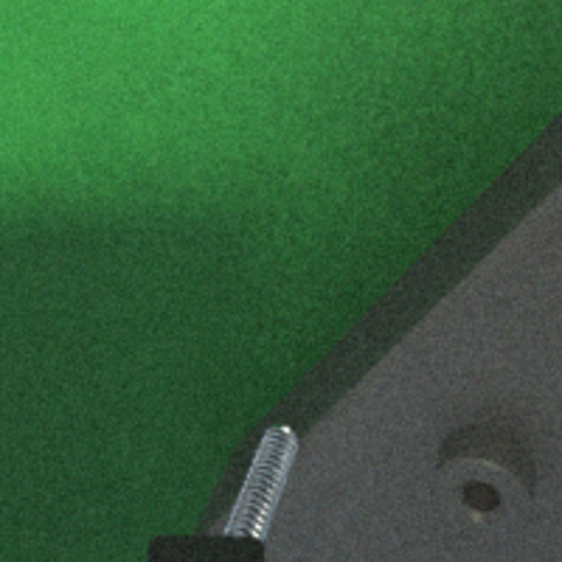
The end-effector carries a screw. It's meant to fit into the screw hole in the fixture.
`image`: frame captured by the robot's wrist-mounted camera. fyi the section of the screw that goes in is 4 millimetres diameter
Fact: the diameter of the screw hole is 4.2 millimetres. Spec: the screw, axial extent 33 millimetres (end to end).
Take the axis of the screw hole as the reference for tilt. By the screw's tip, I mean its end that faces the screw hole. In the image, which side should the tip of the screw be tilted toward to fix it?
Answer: Right

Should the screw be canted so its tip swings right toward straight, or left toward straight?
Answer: Right

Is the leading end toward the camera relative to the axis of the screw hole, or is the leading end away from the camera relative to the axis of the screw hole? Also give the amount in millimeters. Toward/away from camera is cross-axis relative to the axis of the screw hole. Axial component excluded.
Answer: toward, 2.9 mm

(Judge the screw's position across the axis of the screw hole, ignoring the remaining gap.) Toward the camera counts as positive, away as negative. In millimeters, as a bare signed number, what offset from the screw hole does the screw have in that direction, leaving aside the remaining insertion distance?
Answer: 2.9

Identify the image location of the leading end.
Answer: (282, 439)

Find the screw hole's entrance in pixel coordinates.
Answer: (480, 502)

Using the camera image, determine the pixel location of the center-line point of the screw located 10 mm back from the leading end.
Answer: (257, 502)

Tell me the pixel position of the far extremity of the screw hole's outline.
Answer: (475, 516)

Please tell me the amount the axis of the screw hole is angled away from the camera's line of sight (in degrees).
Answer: 42 degrees

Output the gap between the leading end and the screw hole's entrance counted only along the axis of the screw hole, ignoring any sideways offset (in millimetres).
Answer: 6.2 mm

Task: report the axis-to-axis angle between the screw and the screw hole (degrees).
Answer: 2 degrees
